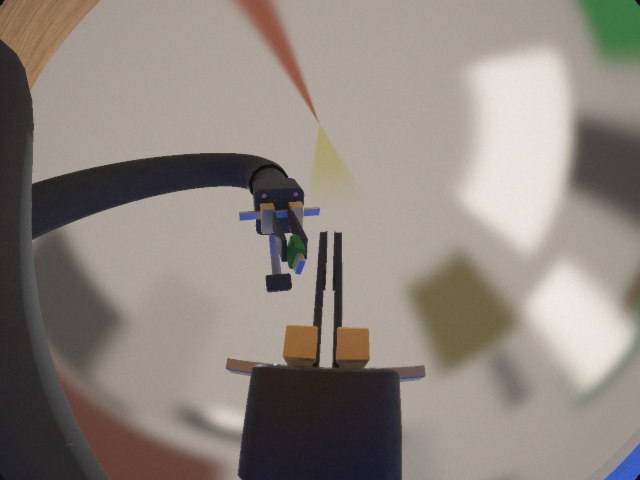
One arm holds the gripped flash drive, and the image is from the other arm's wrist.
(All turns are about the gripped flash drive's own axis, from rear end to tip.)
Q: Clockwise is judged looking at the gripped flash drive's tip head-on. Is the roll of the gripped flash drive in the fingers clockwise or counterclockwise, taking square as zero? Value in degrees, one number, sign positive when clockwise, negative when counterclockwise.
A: 19
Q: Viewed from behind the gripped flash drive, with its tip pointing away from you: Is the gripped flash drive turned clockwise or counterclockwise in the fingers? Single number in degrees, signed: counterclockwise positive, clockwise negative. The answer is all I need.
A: 19
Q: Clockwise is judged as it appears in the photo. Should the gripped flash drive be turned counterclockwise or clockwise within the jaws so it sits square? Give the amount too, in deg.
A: counterclockwise, 19 degrees
